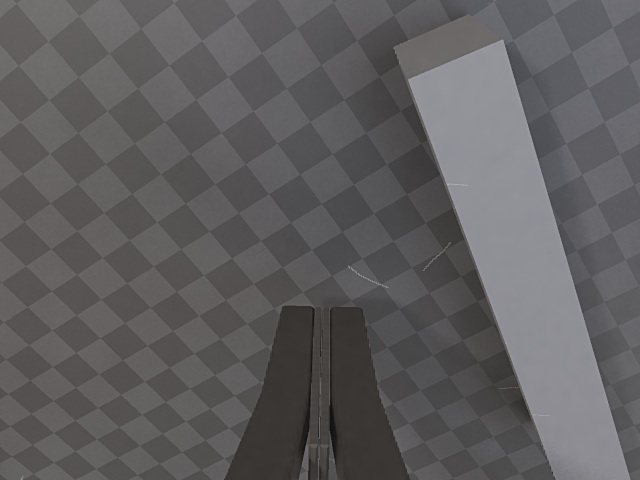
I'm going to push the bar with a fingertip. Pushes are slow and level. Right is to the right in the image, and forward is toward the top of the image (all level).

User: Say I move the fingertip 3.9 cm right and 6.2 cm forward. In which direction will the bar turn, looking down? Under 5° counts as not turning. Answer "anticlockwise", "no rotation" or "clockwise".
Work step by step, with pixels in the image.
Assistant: The push goes from (321, 323) to (525, 58).
In the image, it goes mostly up.
The center of mass is at (522, 285). Projected to the push's height, it's at (527, 294).
The push's line passes left of the center of mass.
Pushing up, left of the center of mass, turns it clockwise.
Answer: clockwise

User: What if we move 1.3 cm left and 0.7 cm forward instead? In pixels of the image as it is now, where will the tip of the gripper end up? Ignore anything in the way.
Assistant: (266, 298)

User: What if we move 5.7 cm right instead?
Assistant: (562, 326)

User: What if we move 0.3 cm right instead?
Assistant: (335, 324)

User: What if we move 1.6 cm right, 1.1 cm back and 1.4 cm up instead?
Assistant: (389, 401)

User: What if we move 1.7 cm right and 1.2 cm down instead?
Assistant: (387, 296)

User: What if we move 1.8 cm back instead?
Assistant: (321, 381)
